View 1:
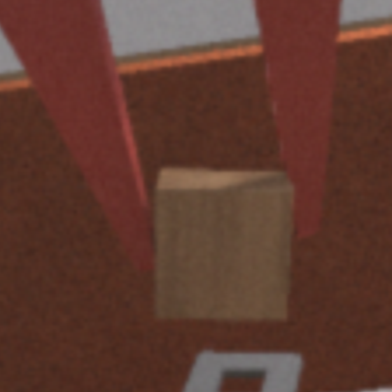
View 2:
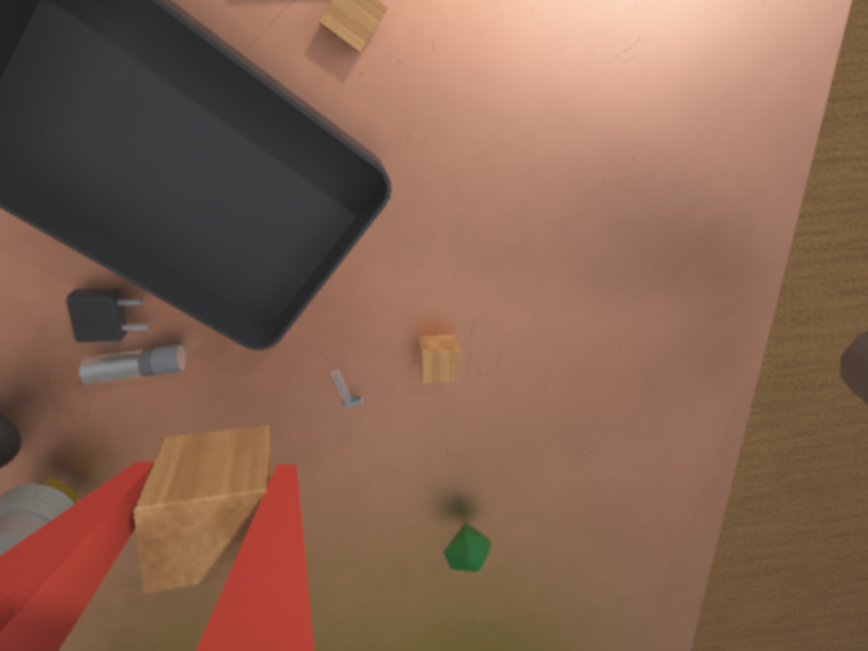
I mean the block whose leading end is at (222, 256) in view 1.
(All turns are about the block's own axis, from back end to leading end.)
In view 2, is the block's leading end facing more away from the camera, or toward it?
away
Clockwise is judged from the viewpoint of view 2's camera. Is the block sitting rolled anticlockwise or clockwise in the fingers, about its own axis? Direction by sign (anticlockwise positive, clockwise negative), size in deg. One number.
13
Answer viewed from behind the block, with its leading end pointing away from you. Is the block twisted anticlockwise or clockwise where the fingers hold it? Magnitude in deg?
anticlockwise, 13°
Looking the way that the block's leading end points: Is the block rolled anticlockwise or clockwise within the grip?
anticlockwise
